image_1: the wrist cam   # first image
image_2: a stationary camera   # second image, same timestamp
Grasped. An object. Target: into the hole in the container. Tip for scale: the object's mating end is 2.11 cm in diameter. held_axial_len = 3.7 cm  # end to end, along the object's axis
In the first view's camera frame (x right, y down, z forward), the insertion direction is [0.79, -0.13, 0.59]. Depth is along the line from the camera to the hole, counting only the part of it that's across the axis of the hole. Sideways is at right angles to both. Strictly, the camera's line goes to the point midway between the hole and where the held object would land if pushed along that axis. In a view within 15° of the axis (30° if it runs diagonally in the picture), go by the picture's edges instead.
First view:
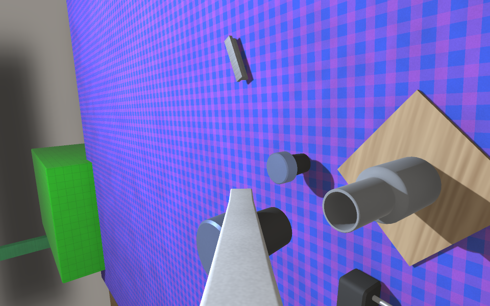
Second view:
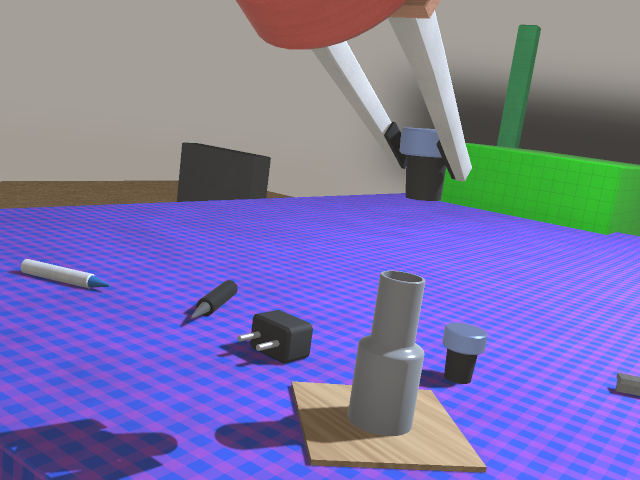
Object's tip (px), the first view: (277,226)
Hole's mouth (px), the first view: (339,211)
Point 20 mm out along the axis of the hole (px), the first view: (315,220)
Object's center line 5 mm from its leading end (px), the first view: (269,229)
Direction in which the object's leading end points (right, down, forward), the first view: [0.76, -0.18, 0.63]
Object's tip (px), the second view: (423,198)
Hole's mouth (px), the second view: (402,276)
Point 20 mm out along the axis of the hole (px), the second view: (408,241)
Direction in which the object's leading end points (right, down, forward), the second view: [-0.06, 0.98, 0.20]
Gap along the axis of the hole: 44.0 mm
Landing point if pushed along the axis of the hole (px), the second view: (410,276)
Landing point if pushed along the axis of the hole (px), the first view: (334,205)
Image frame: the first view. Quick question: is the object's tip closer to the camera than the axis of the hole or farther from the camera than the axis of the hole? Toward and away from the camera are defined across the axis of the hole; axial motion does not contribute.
Farther
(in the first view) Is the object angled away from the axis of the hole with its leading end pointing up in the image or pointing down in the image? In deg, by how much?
Up, 4°
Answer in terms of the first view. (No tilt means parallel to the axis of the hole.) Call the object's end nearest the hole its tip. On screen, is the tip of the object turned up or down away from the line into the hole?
up
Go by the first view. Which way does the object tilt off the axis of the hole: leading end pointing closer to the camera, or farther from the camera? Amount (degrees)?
Farther, 1°
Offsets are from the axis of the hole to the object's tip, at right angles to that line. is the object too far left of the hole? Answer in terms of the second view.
no
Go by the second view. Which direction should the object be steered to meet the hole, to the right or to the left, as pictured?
It should be steered to the left.
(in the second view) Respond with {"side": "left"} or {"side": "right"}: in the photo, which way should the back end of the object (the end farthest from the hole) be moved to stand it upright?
{"side": "right"}
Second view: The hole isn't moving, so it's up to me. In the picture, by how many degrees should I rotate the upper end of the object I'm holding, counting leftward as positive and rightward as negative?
-4°
